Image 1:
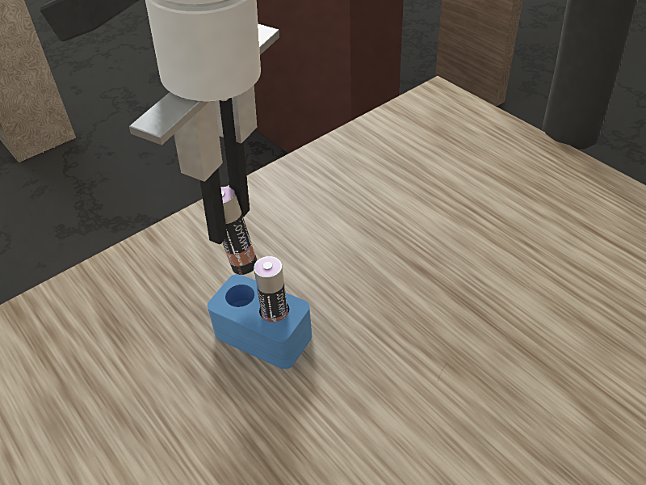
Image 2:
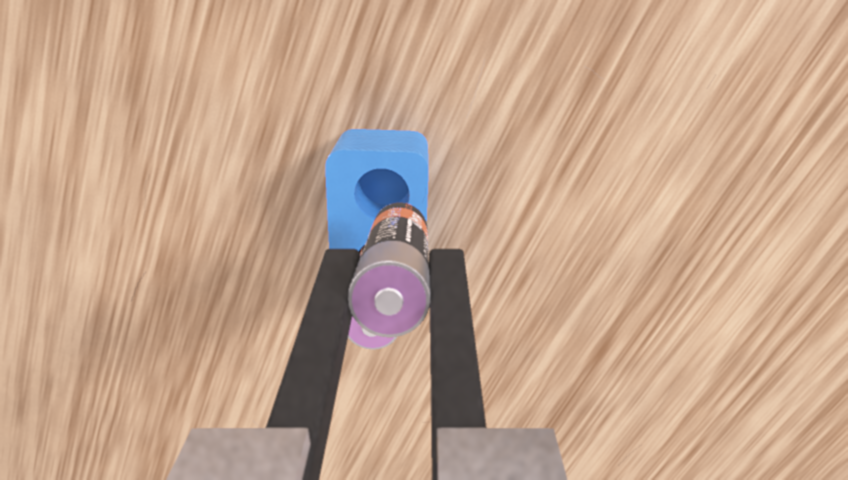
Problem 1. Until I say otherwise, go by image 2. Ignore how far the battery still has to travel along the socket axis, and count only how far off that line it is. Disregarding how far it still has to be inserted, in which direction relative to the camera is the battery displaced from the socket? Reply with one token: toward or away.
away
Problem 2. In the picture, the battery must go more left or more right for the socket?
More left
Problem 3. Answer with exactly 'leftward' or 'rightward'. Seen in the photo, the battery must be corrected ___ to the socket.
leftward
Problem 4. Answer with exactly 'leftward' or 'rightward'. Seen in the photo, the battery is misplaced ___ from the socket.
rightward
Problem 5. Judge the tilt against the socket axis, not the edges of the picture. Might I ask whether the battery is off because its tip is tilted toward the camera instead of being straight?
No
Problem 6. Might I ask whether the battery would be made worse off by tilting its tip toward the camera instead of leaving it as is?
No
